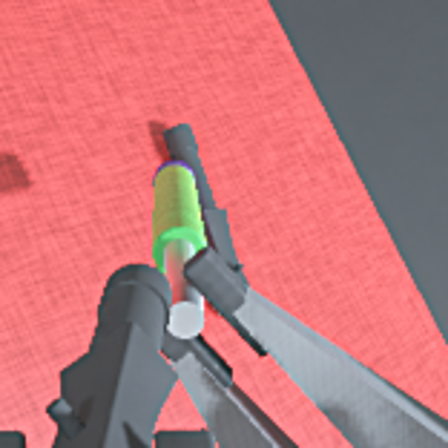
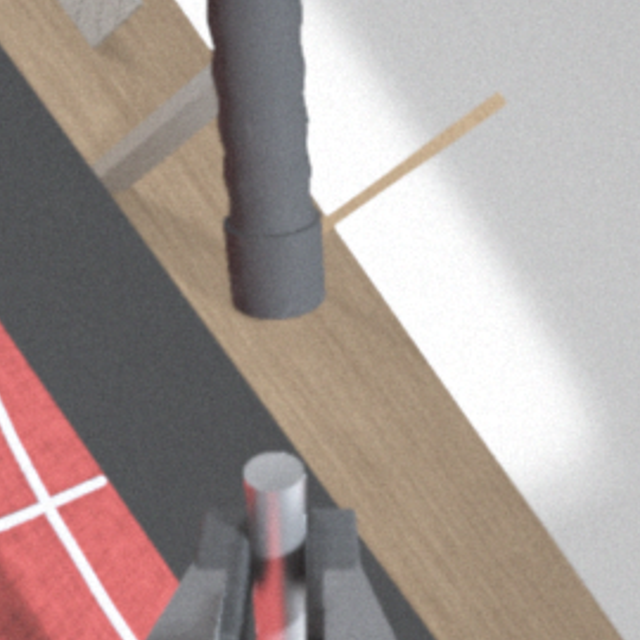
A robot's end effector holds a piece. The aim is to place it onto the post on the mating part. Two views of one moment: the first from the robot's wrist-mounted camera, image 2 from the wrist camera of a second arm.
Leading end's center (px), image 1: [137, 295]
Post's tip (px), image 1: [185, 320]
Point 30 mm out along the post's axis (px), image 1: [189, 379]
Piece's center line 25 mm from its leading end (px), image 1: [126, 344]
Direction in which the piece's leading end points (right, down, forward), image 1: [0.11, -0.26, 0.96]
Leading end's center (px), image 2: [278, 299]
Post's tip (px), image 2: [273, 471]
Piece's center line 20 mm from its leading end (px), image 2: [265, 148]
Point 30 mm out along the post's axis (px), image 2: [262, 259]
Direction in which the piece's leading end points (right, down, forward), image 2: [0.07, 0.86, 0.50]
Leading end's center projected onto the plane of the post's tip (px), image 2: [283, 407]
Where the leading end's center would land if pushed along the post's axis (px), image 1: [139, 267]

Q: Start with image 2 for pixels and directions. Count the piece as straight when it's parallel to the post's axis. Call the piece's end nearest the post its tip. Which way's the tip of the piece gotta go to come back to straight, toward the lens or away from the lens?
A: Away

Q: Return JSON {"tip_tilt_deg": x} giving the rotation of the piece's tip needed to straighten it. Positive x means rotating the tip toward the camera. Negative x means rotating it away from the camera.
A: {"tip_tilt_deg": -2.3}

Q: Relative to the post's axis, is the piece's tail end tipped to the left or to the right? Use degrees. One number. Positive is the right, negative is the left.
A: -2.1

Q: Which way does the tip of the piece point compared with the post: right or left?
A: Right

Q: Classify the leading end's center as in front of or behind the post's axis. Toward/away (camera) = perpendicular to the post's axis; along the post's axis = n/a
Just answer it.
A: Behind

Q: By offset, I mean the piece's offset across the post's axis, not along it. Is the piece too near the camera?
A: No

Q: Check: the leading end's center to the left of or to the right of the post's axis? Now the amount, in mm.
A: Right, 2 mm
